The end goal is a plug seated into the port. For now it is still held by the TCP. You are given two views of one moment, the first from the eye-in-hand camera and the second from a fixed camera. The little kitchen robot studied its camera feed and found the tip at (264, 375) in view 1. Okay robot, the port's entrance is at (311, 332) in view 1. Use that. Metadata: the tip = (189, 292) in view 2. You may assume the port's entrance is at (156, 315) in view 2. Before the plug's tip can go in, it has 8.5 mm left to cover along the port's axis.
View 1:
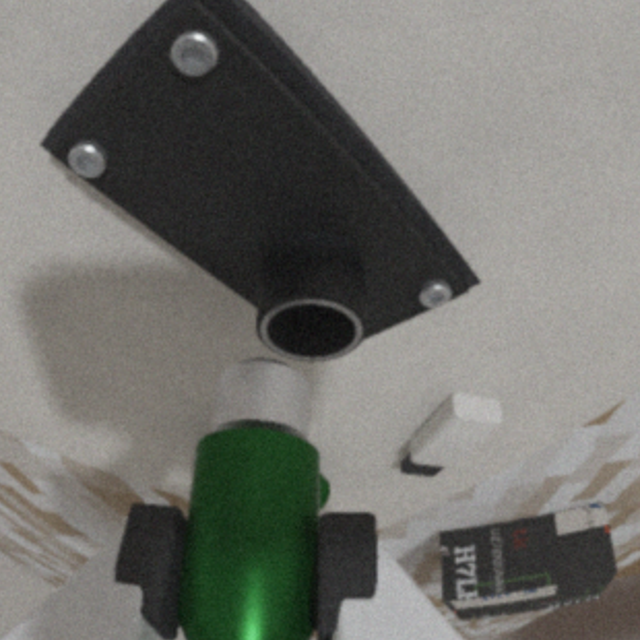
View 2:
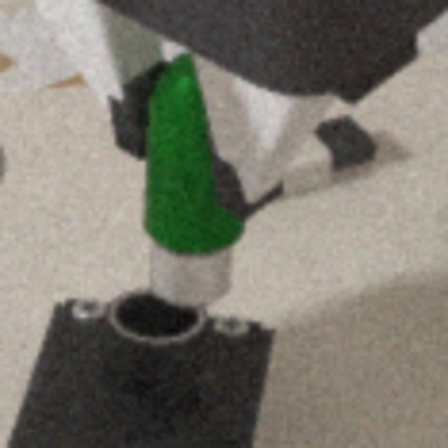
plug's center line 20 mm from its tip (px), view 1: (255, 492)
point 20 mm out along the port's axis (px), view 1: (308, 440)
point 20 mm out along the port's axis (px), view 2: (163, 220)
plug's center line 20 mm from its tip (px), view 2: (196, 195)
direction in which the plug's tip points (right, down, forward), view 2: [-0.09, 0.91, 0.40]
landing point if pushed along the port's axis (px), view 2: (186, 332)
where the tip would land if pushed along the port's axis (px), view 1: (267, 333)
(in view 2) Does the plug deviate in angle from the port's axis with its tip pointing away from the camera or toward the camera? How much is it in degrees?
0 degrees
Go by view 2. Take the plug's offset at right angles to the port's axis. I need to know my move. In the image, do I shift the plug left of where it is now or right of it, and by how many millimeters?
Left of it, 6 mm
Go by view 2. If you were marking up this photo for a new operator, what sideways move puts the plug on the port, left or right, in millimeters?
Left, 6 mm
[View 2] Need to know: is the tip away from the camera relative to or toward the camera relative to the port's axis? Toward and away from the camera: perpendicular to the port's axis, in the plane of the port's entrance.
toward
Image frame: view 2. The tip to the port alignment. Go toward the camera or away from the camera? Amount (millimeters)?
away, 5 mm
